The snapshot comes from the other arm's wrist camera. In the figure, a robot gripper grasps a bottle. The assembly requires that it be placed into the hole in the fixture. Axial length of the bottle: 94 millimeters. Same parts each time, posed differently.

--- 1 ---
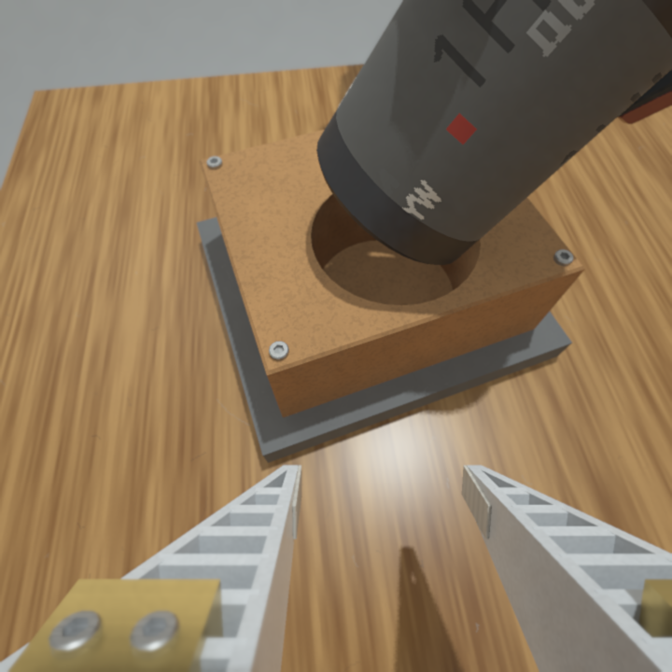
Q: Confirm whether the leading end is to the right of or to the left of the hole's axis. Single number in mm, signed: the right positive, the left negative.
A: -3.3
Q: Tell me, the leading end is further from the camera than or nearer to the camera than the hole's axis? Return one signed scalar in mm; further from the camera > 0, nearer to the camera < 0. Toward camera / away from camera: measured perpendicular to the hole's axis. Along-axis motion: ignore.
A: 0.7
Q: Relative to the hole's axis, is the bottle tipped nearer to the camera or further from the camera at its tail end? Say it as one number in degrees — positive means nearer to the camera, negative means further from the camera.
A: -17
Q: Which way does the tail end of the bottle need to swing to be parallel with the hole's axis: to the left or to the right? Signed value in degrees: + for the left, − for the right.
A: 30

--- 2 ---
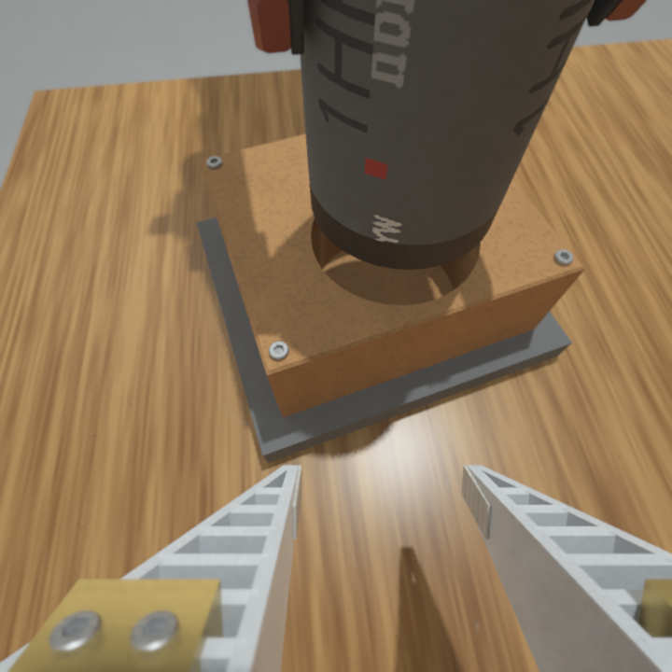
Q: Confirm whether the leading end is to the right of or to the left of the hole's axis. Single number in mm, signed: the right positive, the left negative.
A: 0.0
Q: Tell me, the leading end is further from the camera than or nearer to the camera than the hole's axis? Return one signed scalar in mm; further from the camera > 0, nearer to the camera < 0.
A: 0.0
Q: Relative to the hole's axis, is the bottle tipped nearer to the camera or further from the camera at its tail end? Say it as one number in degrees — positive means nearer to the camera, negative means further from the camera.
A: 0
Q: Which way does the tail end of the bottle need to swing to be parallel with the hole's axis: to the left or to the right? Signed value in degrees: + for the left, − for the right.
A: 0

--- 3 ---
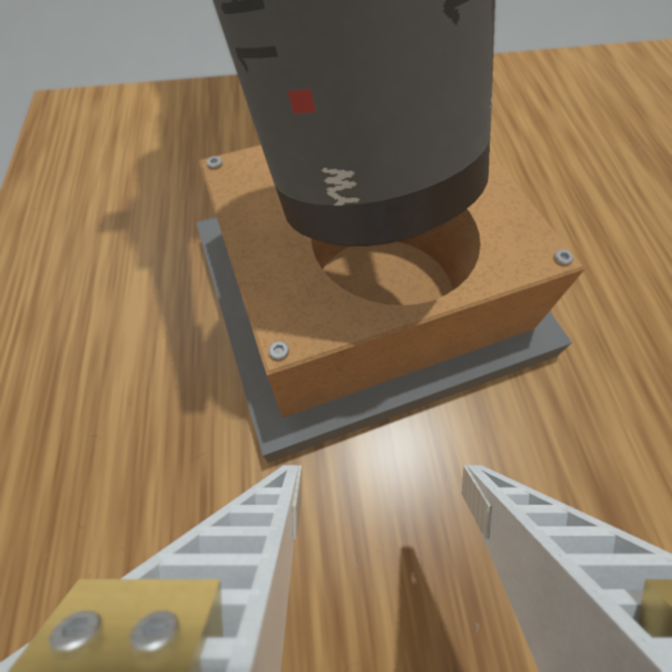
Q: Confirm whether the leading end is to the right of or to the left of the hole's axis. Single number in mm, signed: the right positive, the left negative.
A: -5.8
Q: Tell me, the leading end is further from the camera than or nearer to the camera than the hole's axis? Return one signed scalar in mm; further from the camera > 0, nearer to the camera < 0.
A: -8.8
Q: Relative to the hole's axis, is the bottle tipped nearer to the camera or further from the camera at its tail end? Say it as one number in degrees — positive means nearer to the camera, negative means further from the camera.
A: -14
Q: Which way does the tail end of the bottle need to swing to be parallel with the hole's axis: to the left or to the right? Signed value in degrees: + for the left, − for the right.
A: -15

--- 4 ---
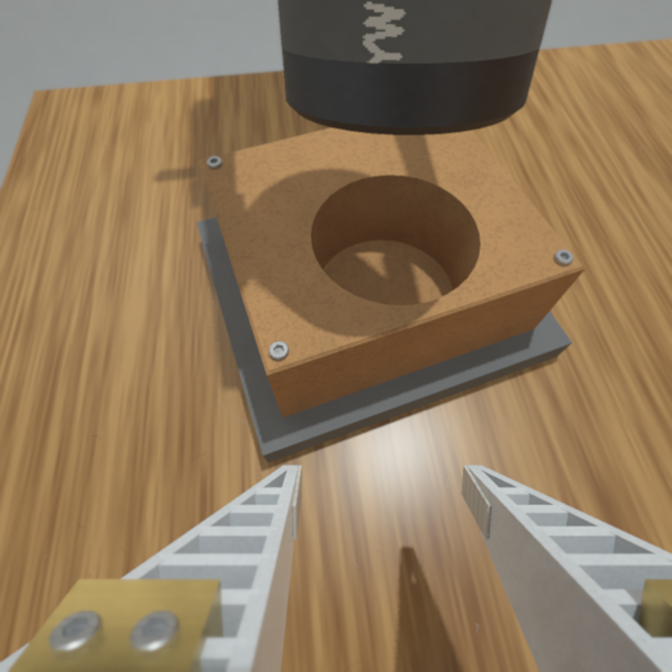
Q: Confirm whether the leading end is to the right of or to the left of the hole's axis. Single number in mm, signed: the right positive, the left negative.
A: -3.9
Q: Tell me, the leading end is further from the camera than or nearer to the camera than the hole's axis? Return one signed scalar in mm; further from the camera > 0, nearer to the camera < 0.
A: -1.5
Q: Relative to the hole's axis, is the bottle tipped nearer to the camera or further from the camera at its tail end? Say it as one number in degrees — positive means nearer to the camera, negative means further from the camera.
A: -20
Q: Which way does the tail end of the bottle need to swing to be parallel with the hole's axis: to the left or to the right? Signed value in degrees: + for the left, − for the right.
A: -4

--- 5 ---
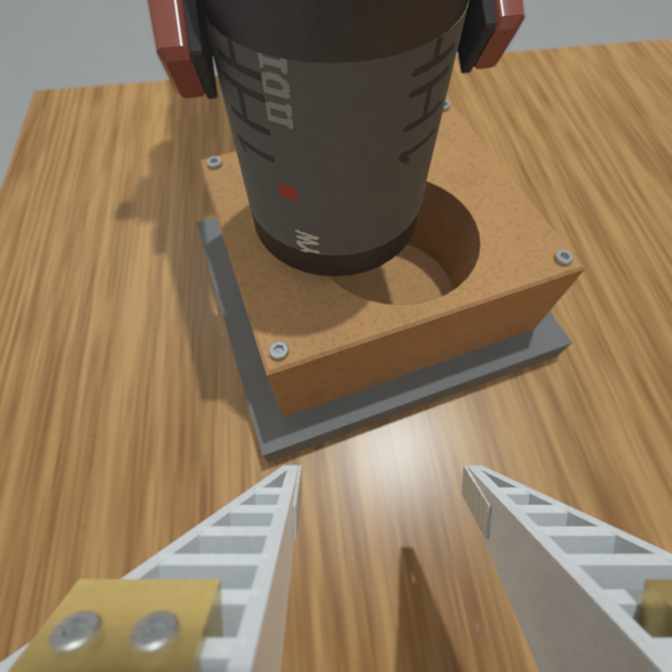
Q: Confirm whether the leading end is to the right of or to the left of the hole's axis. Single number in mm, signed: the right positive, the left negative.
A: -21.0
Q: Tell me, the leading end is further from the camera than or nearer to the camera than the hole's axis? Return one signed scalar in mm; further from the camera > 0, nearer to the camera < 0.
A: 5.3
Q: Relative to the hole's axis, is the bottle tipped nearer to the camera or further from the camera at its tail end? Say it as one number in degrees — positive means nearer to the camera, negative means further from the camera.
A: 0
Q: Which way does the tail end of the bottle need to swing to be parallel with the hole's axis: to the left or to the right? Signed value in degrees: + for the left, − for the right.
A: 0

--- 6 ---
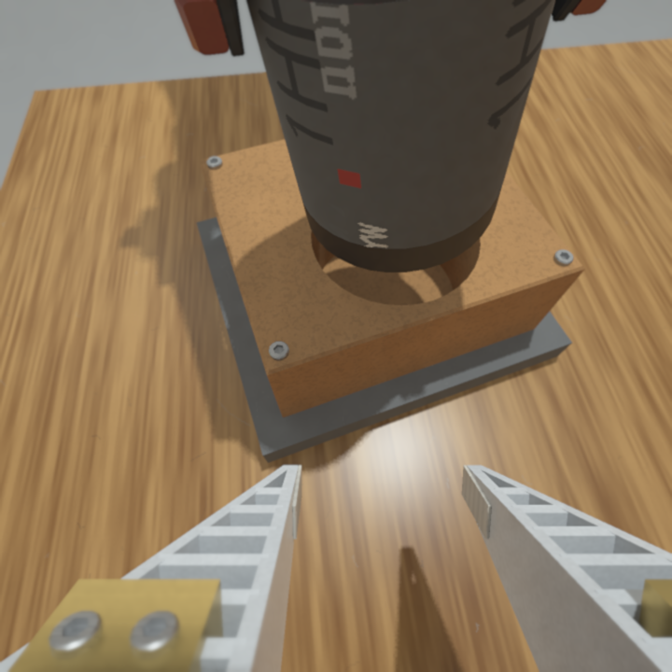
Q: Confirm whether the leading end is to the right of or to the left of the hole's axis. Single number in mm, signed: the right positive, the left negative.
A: -0.9
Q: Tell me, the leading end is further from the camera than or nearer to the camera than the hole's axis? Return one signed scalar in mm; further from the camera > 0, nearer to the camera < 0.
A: -2.7
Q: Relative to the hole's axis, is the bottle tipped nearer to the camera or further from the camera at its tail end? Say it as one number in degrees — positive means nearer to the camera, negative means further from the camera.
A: 3
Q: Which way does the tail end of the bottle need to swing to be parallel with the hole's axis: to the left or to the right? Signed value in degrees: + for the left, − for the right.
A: -7

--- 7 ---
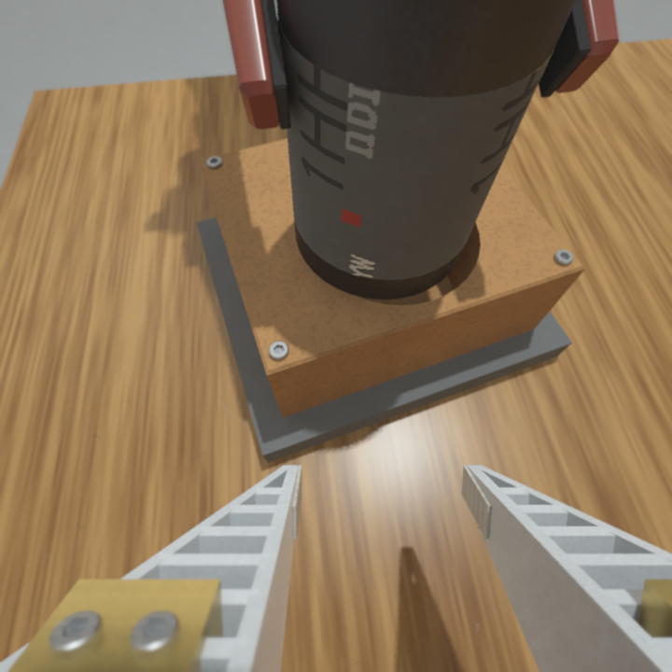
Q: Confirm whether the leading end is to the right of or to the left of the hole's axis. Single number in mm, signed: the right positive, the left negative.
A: -5.7
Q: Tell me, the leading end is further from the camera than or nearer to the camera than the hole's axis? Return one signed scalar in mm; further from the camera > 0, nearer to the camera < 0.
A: -1.6
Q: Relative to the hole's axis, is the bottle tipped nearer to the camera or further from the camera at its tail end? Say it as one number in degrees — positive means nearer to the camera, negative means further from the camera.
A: 0
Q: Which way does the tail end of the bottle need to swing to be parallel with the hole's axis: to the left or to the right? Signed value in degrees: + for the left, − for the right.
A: 2

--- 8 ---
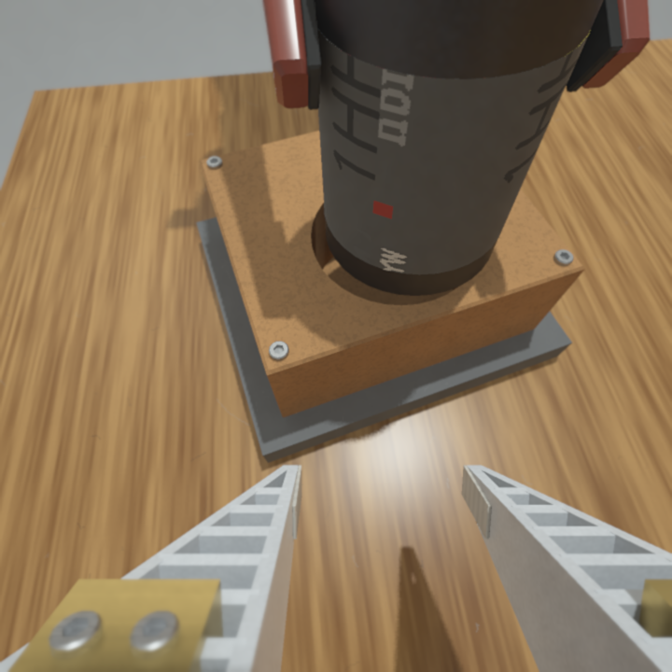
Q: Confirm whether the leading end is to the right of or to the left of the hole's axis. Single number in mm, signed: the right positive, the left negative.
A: 4.2
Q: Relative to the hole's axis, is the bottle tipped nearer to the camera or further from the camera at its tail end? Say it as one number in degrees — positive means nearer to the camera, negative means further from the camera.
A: -2
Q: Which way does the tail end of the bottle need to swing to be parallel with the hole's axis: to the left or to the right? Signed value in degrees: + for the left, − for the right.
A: -2
